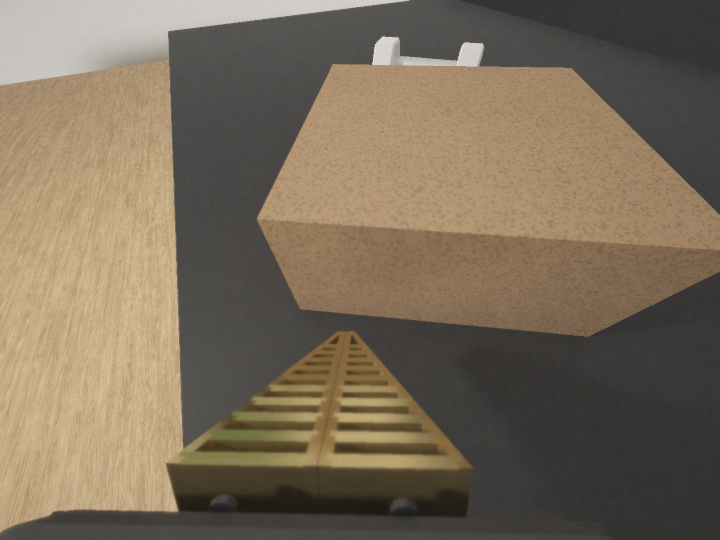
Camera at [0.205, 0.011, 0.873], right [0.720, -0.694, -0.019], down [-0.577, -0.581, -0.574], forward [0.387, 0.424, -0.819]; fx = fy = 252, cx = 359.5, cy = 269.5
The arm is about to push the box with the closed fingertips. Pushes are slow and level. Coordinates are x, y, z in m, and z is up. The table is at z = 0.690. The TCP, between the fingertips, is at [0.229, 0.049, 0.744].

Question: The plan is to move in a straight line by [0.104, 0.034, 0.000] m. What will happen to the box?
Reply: It slides along with almost no turn.

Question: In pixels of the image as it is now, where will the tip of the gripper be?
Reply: [420, 213]
